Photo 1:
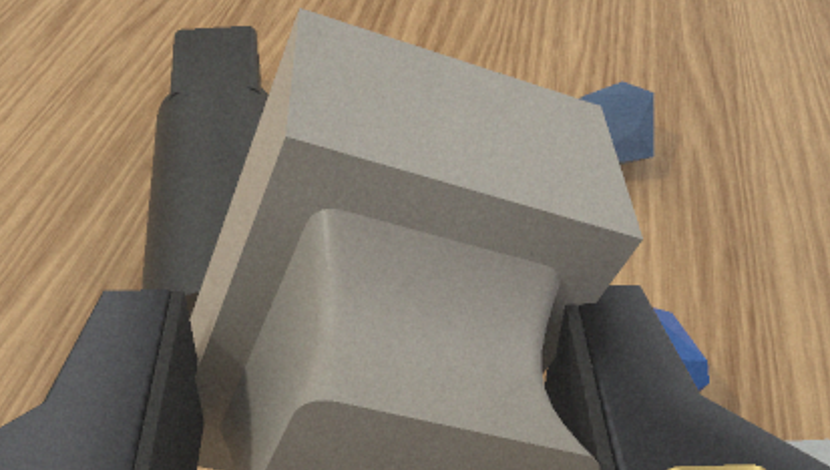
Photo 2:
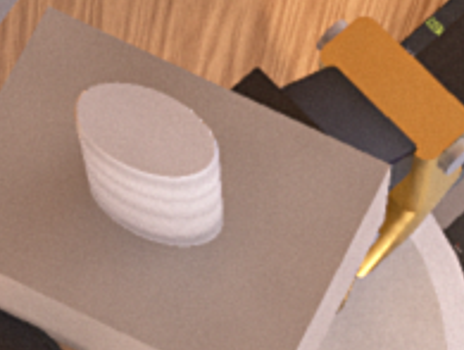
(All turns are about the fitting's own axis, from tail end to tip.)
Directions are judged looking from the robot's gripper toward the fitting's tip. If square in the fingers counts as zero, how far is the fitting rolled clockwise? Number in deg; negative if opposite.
+20

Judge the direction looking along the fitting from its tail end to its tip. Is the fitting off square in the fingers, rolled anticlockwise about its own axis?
No

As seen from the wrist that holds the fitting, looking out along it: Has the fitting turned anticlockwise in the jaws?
No
